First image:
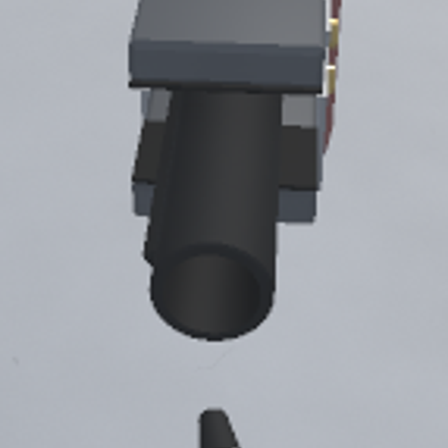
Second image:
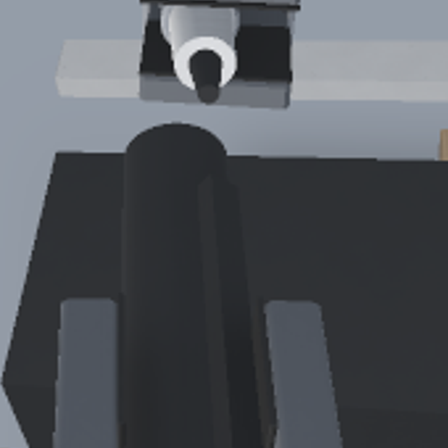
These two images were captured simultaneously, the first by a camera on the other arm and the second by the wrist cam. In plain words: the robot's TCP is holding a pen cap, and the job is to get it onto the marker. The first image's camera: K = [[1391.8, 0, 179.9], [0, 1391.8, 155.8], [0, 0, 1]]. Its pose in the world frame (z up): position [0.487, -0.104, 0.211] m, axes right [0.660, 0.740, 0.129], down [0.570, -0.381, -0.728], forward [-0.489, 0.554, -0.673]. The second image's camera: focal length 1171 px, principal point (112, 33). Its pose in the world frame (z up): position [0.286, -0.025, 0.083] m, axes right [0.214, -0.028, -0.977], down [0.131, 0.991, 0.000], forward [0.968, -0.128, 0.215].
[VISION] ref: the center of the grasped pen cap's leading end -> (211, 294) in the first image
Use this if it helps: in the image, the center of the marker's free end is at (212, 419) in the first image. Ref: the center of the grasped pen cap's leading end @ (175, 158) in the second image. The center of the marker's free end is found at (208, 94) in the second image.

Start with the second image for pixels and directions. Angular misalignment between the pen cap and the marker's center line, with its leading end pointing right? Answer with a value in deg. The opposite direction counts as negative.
1
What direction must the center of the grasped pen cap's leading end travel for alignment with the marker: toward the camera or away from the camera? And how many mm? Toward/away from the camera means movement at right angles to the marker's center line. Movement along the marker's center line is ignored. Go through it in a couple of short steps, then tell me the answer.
The second image: leading end at (175, 158), marker at (208, 94)
The first image: leading end at (211, 294), marker at (212, 419)
Let g be the gap along the axis, d the offset away from the second image's camera, and s the offset to the right in the second image
s ≈ -4.9 mm
In the second image it looks 7.3 mm out along the axis: 0.5 g + 0.86 d + 0.03 s = 7.3
In the first image it looks 12.0 mm out along the axis: 0.71 g - 0.2 d - 0.68 s = 12.0
Solving: g = 12.6 mm, d = 1.3 mm
Answer: Toward, 1.3 mm
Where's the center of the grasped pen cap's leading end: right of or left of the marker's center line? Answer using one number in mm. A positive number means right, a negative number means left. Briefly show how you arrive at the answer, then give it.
Leading end at (175, 158), marker at (208, 94)
Gap along the axis ≈ 12.7 mm
Pushed straight on, it lands at (172, 105)
Its miss has a component of 37.7 px left
Scale that way ≈ 7.62 px/mm
Offset = 37.7 / 7.62 = 4.9 mm
Answer: -4.9
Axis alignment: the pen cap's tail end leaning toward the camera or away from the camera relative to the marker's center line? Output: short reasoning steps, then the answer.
If it were straight, the pen cap would be seen about 33° from end-on
It's seen about 46° from end-on
Its tail end leans 46 - 33 = 13° away from the camera, so its leading end points toward the camera
Answer: Away
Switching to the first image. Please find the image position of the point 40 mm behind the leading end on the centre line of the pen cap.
(231, 94)
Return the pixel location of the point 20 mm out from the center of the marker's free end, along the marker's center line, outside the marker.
(184, 287)
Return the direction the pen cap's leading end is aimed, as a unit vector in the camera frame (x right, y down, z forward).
[-0.08, 0.54, -0.84]
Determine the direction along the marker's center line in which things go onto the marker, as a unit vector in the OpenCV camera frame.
[0.13, 0.55, -0.83]
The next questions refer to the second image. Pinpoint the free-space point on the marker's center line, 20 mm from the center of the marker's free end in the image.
(218, 181)
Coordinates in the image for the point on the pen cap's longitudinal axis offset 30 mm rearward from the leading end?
(184, 369)
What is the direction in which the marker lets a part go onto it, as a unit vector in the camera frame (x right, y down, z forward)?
[0.01, -0.46, 0.89]
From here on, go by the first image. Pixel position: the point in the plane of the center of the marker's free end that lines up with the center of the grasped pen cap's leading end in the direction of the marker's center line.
(232, 380)
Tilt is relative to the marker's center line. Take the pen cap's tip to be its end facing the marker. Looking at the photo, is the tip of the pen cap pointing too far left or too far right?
It's pointing too far left.
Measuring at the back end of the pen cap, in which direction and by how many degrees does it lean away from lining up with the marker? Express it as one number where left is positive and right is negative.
-12°
